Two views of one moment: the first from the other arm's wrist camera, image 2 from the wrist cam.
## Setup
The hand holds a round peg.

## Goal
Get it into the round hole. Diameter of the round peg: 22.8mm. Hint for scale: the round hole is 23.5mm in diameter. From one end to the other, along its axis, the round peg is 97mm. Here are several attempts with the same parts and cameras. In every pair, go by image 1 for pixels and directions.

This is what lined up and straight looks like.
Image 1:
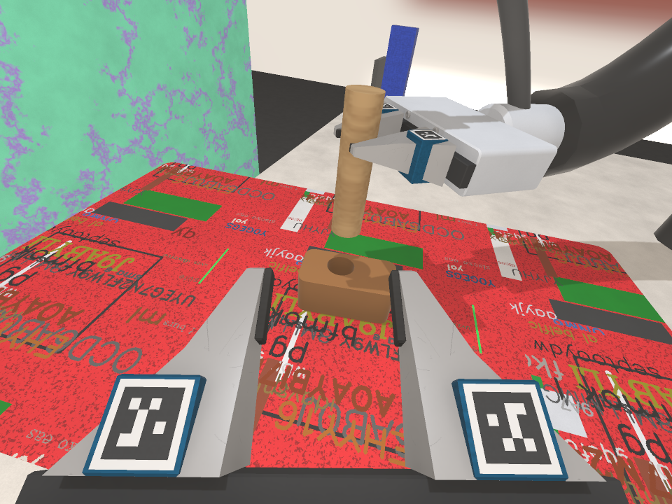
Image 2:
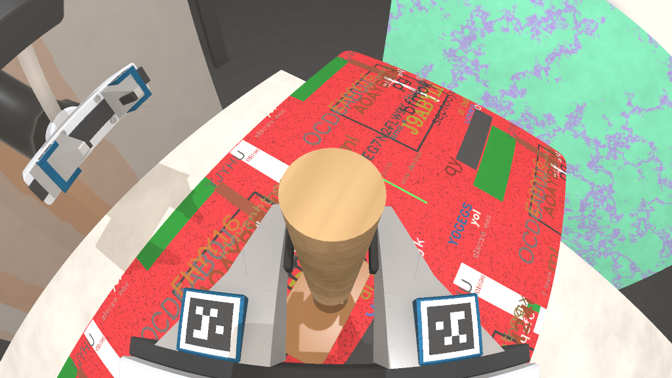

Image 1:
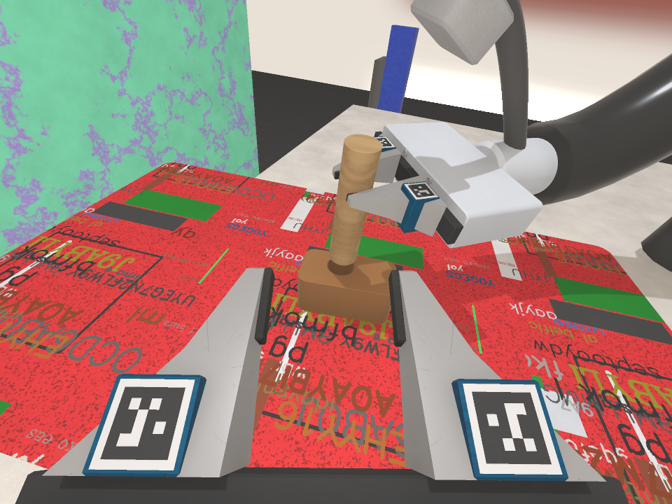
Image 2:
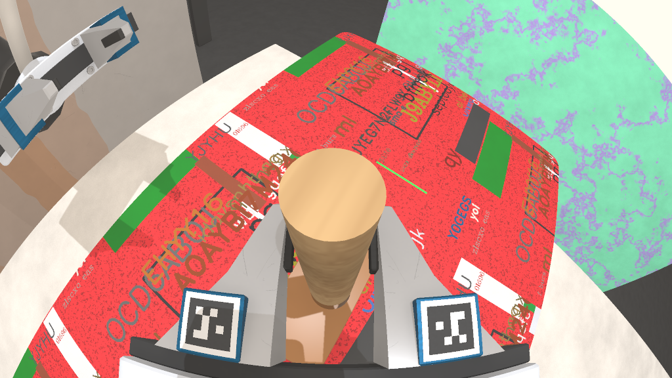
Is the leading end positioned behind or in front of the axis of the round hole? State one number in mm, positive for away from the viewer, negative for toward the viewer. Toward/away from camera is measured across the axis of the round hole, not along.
-1.8

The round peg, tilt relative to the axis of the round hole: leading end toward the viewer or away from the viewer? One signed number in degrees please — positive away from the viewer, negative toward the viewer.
7
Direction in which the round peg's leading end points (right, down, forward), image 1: [-0.11, 0.68, 0.73]

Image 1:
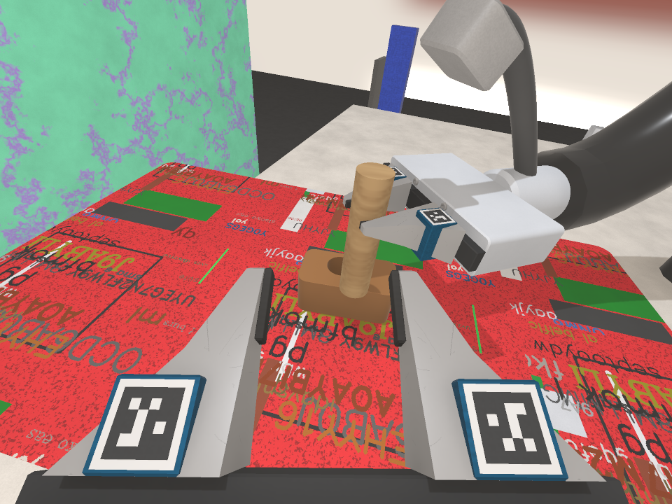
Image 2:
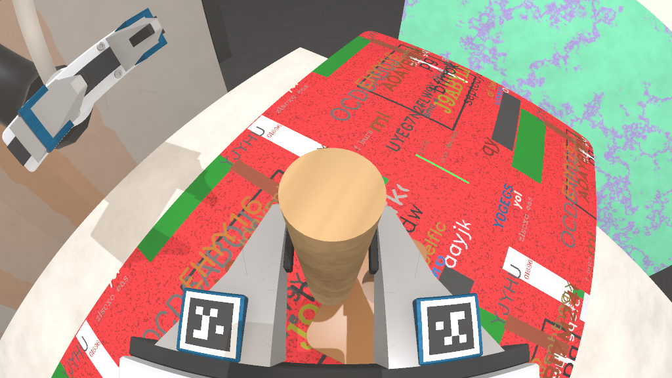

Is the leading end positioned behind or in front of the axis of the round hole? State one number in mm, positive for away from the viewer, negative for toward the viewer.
-25.4

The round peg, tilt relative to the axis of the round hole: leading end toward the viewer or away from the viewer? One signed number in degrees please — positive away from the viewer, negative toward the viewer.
0
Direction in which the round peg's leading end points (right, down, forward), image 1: [-0.09, 0.77, 0.63]

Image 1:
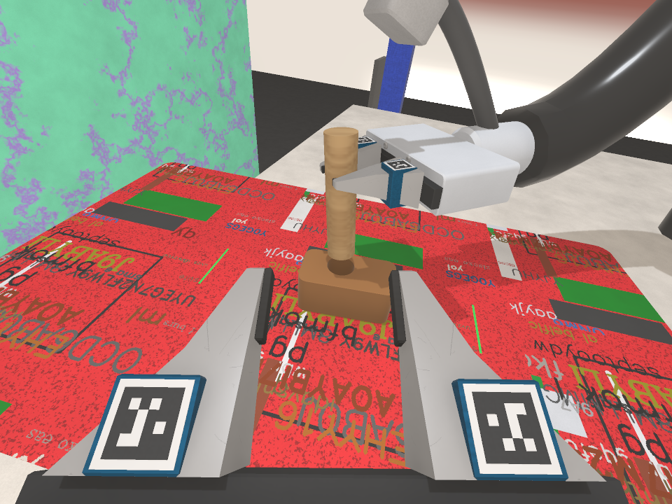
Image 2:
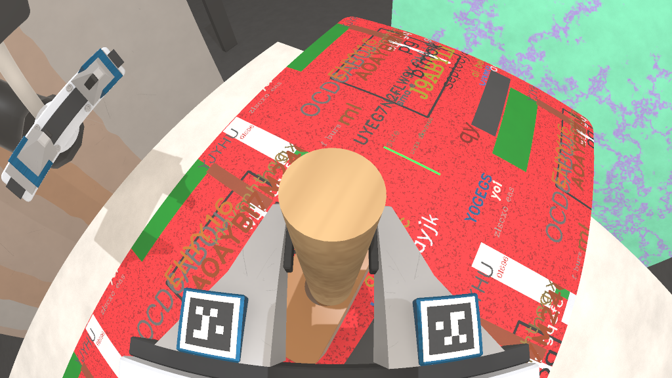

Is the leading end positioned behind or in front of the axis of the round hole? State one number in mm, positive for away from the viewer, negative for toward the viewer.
4.2

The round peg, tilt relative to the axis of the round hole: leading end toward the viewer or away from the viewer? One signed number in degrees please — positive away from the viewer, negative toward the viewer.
-3
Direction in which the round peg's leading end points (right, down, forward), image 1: [0.01, 0.81, 0.59]
